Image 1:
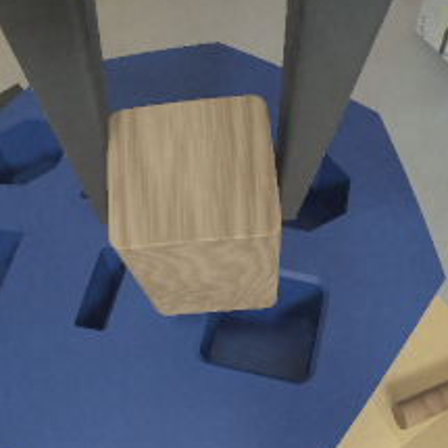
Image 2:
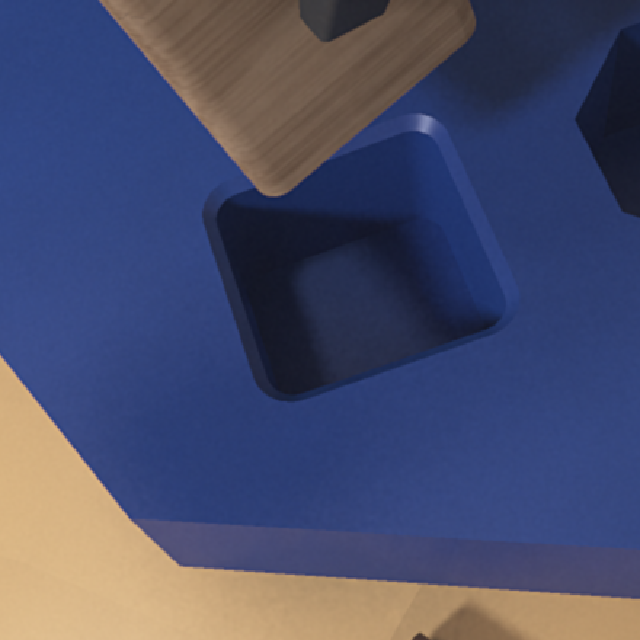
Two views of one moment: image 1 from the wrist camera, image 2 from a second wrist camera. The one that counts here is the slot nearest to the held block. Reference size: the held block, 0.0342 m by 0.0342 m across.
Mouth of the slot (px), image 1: x=263, y=318
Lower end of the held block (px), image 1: x=212, y=254
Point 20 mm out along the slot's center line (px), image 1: x=266, y=288
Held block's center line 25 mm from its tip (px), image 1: x=203, y=218
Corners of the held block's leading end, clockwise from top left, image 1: x=151, y=208, x=266, y=197, x=277, y=307, x=156, y=316
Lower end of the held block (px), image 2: x=304, y=40
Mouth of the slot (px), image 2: x=352, y=252
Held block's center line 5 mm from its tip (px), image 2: x=291, y=19
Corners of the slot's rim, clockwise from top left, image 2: x=207, y=198, x=427, y=116, x=515, y=314, x=273, y=398
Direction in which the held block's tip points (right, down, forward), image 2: [0.42, 0.29, 0.86]
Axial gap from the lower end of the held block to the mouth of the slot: 0.0296 m
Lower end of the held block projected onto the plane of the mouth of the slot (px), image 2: x=331, y=161
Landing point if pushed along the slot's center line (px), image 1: x=216, y=302
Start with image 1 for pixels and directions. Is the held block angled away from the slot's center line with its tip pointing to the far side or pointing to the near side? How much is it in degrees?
Far side, 12 degrees
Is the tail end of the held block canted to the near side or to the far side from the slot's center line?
Near side
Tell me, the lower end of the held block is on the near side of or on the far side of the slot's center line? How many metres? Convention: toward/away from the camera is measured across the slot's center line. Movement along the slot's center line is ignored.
Far side, 0.0054 m
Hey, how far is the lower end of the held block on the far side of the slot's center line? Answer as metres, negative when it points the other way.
0.0054
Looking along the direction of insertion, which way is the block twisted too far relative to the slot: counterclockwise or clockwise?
counterclockwise
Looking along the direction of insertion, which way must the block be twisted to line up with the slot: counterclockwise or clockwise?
clockwise
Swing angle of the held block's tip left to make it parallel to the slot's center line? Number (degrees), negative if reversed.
3
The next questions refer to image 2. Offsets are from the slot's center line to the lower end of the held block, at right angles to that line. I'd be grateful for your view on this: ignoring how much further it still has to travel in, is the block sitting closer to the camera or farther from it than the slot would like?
farther
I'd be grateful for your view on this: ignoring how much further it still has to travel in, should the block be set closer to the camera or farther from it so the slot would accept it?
closer
